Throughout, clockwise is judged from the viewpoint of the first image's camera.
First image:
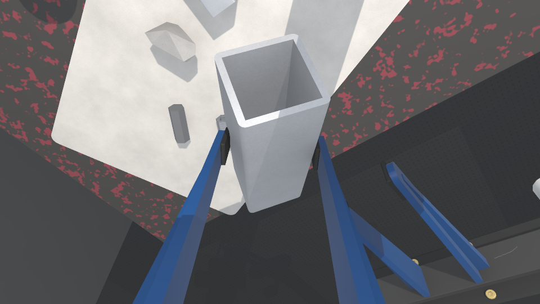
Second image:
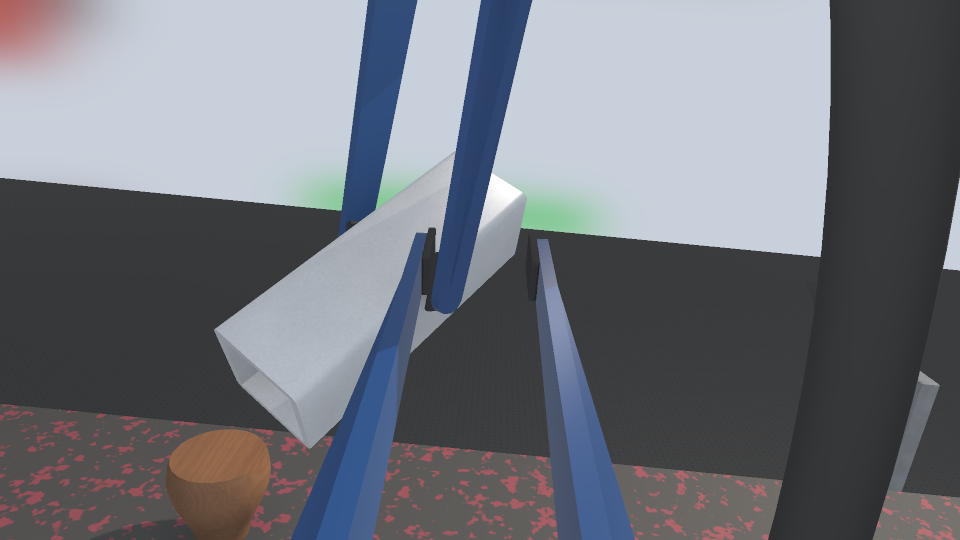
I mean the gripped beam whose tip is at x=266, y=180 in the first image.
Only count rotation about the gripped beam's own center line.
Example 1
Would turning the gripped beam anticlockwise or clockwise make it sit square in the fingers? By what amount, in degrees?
Clockwise, 22°
